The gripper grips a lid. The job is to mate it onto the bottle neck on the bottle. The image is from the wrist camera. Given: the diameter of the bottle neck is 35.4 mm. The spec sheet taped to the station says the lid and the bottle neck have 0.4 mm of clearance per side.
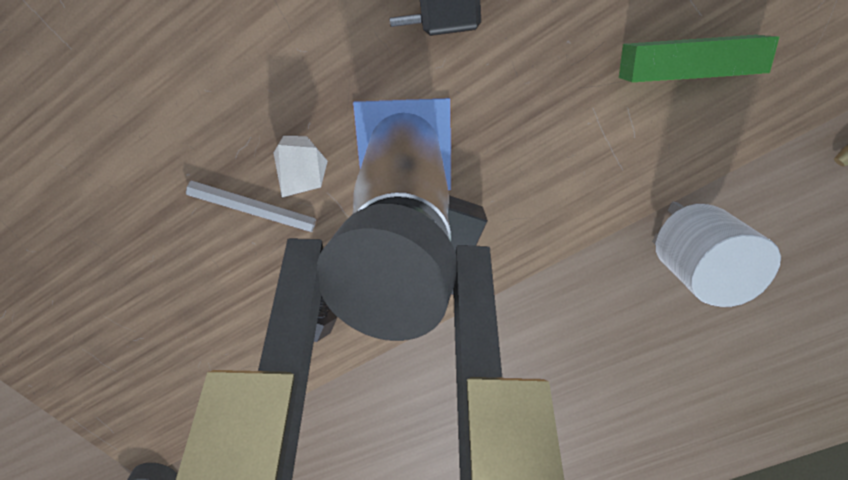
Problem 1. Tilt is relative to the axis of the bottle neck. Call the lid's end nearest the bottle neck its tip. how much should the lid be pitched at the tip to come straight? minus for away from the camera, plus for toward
-6°

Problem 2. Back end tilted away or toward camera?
away

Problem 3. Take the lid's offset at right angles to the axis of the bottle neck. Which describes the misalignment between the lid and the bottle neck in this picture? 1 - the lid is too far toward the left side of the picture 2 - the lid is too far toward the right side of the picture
1

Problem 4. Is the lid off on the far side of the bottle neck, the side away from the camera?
No

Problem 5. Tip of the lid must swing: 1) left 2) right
1

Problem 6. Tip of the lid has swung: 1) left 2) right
2

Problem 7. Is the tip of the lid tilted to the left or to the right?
The tip is tilted to the right.
